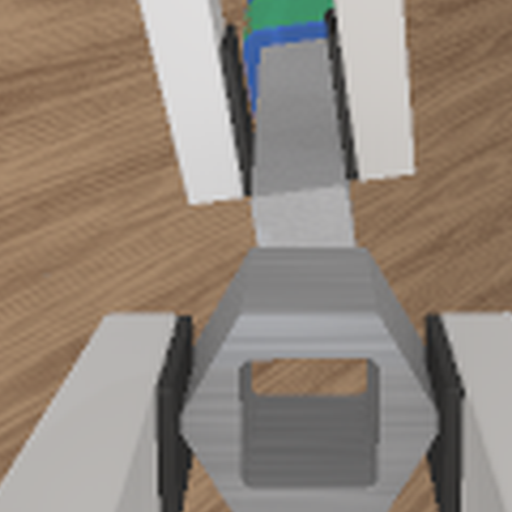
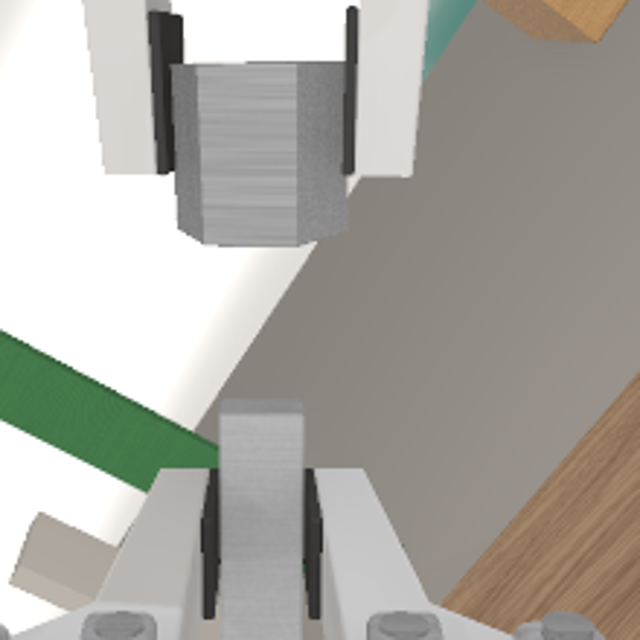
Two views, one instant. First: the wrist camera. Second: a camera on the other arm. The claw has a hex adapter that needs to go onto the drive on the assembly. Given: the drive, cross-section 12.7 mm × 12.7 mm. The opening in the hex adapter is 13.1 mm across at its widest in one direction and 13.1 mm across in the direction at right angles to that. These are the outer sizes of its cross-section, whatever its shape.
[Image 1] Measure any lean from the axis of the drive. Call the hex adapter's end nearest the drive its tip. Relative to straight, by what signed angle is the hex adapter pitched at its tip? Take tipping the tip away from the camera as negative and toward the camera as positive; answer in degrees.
-11°
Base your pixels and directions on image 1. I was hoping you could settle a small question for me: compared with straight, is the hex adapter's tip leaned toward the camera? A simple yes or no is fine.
No
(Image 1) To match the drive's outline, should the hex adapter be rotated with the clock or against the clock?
against
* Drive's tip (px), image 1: (304, 234)
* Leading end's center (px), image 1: (309, 340)
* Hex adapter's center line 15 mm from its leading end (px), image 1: (309, 391)
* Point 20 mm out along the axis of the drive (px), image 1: (307, 311)
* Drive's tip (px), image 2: (261, 406)
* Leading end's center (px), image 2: (260, 231)
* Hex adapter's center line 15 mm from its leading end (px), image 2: (259, 125)
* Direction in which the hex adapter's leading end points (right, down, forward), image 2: [0.01, 0.92, 0.39]
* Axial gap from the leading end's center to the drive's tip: 26.4 mm
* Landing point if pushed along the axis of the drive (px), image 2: (261, 406)
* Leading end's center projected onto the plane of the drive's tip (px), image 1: (305, 235)
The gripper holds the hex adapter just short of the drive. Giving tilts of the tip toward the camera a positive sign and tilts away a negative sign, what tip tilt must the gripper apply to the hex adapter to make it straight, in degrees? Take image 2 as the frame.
+11°
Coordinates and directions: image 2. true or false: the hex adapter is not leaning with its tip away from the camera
false
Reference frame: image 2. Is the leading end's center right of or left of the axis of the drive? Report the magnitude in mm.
0.1 mm left
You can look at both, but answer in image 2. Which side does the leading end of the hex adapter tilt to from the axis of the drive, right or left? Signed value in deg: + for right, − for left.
1
